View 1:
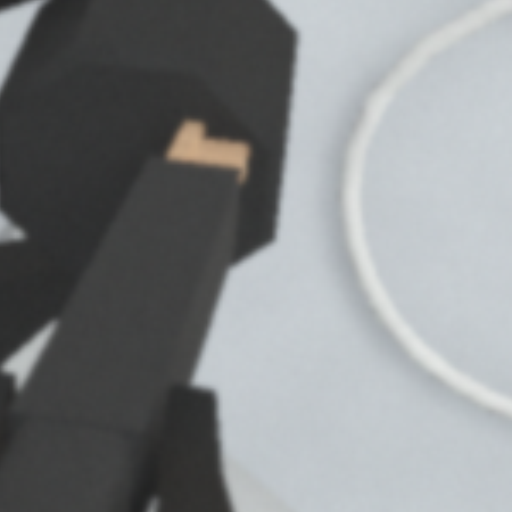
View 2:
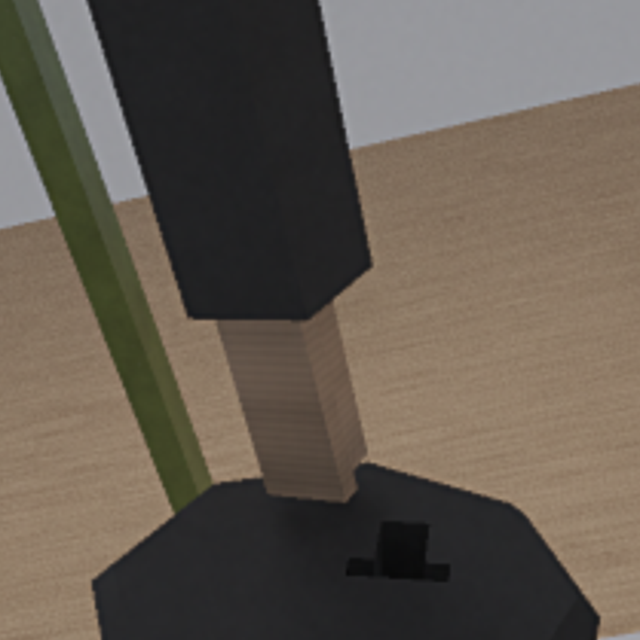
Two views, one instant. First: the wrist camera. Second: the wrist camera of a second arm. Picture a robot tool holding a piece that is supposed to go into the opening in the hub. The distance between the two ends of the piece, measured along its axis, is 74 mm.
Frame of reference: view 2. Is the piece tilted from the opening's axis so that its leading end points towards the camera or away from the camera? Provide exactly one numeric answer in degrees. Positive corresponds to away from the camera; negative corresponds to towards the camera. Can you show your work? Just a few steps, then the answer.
If it were straight, the piece would be seen about 59° from end-on
It's seen about 62° from end-on
Its rear end leans 62 - 59 = 3° away from the camera, so its leading end points towards the camera
Final answer: -3

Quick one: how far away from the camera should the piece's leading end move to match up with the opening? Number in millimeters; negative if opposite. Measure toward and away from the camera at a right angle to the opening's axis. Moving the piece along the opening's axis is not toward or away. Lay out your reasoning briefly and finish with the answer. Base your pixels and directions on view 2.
View 2: leading end at (329, 476), opening at (401, 549)
View 1: leading end at (215, 154), opening at (179, 202)
Let g be the gap along the axis, d the offset away from view 2's camera, and s the offset to the right in view 2
s ≈ -5.2 mm
In view 2 it looks 5.2 mm out along the axis: 0.82 g + 0.57 d + 0.02 s = 5.2
In view 1 it looks -5.7 mm out along the axis: 0.59 g - 0.48 d + 0.65 s = -5.7
Solving: g = 1.7 mm, d = 6.9 mm
Final answer: -6.9

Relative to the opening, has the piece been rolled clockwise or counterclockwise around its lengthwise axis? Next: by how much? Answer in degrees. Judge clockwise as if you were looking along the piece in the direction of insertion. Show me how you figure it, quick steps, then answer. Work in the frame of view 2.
Across its leading end, its midline runs from (291, 472) to (368, 479)
Matched to the opening, that would run from (285, 481) to (373, 470)
So it's rolled about 22° clockwise
Final answer: Clockwise, 22°

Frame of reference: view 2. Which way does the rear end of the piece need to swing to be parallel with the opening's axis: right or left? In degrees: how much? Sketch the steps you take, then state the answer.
Leading end at (329, 476)
20 mm back along its center line: (256, 196)
If it were straight, that would be at (323, 193)
The difference has a component of 67.5 px left
At about 16.27 px/mm, that's 67.5 / 16.27 = 4.1 mm
Its rear end leans asin(4.1 / 20) = 12° that way, so its leading end points right
Final answer: Right, 12°
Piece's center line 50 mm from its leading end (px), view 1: (101, 417)
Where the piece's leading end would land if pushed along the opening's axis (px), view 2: (329, 495)
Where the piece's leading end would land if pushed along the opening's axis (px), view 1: (216, 145)

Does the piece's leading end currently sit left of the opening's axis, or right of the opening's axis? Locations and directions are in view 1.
Right

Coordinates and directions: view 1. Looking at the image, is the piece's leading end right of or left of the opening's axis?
Right
